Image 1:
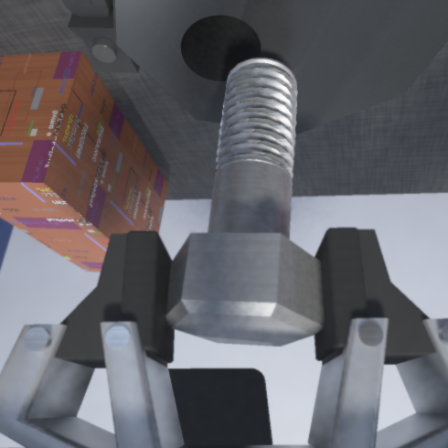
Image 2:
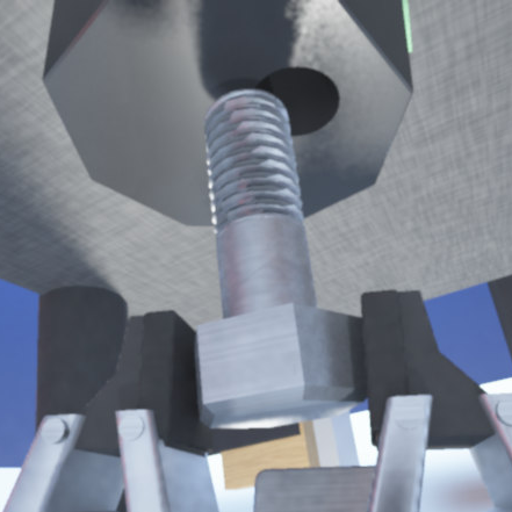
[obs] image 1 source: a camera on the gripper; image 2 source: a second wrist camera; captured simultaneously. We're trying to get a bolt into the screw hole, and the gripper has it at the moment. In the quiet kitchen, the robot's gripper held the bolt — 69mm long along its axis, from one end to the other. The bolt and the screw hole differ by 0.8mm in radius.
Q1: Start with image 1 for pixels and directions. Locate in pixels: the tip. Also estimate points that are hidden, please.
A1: (261, 85)
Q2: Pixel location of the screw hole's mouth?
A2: (221, 51)
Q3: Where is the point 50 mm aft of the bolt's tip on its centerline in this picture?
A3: (247, 251)
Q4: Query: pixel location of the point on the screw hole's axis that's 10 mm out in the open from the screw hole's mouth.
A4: (221, 80)
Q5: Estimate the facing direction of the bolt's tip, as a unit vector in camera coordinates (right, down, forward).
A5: [0.09, -0.93, 0.35]
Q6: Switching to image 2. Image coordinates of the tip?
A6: (246, 120)
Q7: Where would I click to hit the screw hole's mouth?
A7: (295, 104)
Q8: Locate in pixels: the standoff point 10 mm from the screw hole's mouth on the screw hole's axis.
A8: (296, 139)
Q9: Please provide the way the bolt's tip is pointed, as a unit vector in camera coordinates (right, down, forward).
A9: [-0.12, -0.96, 0.27]
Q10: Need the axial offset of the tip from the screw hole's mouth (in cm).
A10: 0.70 cm
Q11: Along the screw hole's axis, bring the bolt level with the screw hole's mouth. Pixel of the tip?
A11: (246, 96)
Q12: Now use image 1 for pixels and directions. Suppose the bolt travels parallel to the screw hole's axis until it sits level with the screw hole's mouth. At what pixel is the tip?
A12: (261, 65)
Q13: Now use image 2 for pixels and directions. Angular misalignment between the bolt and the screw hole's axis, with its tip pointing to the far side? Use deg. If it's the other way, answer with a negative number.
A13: -1
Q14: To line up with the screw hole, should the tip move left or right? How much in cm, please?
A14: right, 1.17 cm
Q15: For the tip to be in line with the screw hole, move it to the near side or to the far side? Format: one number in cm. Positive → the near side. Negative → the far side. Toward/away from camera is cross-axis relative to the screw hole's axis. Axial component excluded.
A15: -0.29
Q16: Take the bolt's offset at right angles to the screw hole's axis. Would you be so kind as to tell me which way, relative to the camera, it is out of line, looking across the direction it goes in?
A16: Toward the camera
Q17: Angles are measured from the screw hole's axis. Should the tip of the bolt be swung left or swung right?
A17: It should be swung right.
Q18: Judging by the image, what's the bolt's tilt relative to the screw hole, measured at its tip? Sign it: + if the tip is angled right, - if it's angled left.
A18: -6°
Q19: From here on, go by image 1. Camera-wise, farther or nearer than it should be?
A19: Farther
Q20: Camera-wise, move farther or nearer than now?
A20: Nearer
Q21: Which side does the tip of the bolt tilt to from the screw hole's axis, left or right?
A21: right
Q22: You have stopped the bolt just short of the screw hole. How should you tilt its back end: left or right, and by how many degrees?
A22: Right, 6°
